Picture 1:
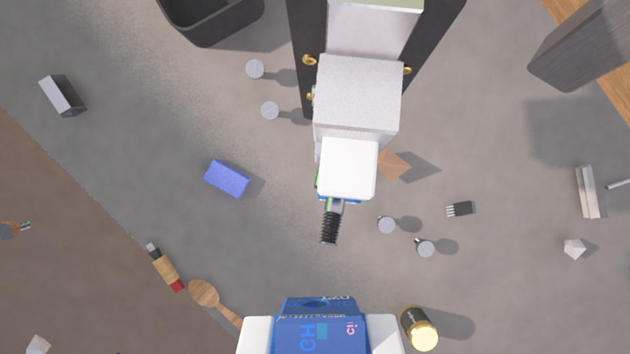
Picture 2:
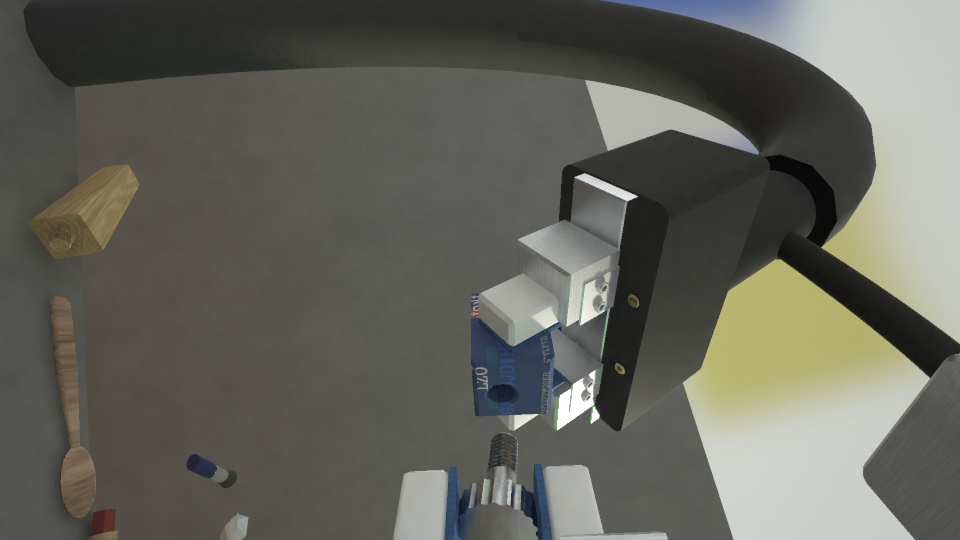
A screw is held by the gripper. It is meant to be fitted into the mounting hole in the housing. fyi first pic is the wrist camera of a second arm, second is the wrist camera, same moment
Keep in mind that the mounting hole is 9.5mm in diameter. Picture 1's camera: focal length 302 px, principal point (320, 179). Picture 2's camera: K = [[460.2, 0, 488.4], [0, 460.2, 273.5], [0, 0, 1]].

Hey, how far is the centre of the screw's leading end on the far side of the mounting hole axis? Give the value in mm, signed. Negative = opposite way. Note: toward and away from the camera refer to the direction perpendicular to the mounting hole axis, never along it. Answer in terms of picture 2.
-6

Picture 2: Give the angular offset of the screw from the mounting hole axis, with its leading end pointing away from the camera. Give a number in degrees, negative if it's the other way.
12

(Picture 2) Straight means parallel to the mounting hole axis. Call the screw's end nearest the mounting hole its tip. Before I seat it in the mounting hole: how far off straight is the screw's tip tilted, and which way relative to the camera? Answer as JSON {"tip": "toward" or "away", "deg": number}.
{"tip": "away", "deg": 12}

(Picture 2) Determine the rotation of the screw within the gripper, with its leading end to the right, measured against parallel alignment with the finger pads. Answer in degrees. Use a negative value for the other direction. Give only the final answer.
7

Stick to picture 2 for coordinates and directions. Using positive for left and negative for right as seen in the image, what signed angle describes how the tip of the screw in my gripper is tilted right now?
-6°

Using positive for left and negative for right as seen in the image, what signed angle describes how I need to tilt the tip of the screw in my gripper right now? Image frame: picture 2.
6°
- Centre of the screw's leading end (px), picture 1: (327, 244)
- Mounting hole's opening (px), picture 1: (313, 302)
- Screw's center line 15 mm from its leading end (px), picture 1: (334, 206)
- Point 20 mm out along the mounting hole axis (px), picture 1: (313, 247)
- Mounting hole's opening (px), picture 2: (501, 395)
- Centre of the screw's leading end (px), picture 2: (504, 442)
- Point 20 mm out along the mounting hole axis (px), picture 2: (505, 449)
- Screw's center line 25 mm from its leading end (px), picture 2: (497, 520)
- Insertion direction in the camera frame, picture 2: [-0.03, -0.59, 0.81]
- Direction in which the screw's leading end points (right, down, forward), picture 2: [0.10, -0.41, 0.91]
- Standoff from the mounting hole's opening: 21 mm
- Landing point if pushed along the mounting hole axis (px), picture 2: (501, 384)
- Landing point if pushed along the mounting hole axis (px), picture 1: (328, 302)

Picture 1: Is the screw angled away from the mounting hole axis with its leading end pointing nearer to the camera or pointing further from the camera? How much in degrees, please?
Nearer, 7°

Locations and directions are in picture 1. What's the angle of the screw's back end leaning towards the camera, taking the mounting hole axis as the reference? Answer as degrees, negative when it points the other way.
-7
